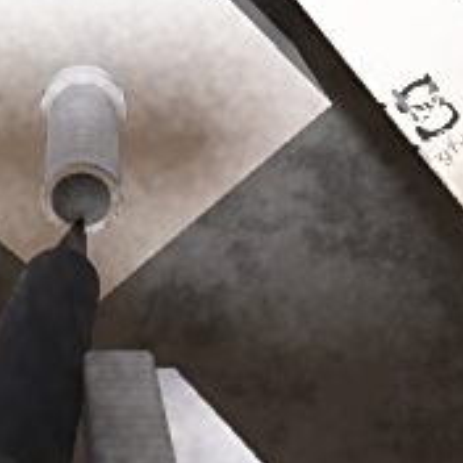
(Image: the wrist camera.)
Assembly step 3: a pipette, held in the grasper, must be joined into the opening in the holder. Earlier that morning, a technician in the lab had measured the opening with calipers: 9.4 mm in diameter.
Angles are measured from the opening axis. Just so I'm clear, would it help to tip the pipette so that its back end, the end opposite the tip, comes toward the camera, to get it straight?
No
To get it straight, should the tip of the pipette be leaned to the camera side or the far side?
Lean it 16° to the camera side.
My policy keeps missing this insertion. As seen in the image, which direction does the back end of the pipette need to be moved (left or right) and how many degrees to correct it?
Right, 4 degrees
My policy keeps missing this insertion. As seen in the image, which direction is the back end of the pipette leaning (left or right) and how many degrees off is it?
Left, 4 degrees
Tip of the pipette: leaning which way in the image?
Right
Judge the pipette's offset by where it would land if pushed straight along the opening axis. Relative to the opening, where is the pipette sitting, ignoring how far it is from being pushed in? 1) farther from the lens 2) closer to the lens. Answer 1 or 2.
1
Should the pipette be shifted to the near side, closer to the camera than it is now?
Yes
